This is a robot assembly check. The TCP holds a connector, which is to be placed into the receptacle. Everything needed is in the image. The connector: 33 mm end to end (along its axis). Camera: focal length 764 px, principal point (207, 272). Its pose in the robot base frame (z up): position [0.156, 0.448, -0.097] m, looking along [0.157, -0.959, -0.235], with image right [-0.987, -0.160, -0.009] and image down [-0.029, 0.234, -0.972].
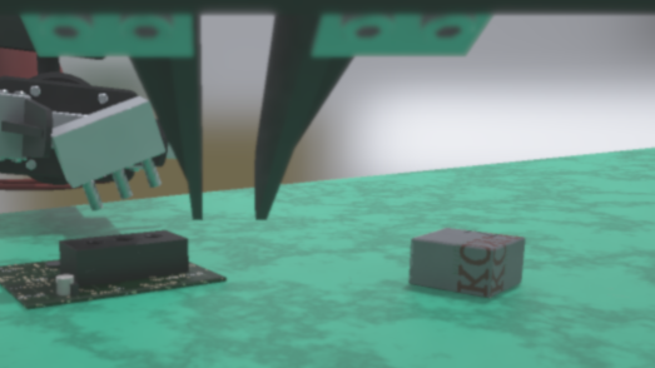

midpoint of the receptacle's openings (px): (123, 239)
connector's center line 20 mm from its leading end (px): (109, 148)
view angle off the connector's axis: 71.8°
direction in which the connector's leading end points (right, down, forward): [0.28, 0.86, 0.43]
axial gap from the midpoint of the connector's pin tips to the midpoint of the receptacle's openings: 1.57 cm
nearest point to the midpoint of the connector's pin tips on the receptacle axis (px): (122, 198)
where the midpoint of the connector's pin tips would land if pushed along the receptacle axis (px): (128, 237)

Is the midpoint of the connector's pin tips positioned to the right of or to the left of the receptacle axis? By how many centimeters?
0.17 cm right

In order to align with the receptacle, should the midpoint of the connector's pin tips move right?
no

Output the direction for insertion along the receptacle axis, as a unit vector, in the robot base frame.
[0.00, 0.00, -1.00]

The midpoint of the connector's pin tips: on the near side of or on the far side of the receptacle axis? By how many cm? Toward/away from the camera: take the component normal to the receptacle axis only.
Can't tell exactly from this view: probably between 0.20 cm to the far side and 1.30 cm to the far side. I'd look again from closer, or from another side.

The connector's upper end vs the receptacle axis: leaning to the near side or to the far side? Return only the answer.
near side

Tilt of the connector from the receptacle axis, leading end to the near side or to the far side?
far side

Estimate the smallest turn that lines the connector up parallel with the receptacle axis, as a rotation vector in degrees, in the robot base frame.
[15, -13, 0]

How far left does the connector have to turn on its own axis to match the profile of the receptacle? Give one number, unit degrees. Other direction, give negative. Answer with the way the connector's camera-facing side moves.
-9.6

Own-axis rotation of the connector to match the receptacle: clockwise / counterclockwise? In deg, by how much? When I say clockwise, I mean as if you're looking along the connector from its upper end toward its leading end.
9.6° counterclockwise

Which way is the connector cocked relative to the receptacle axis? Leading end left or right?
right
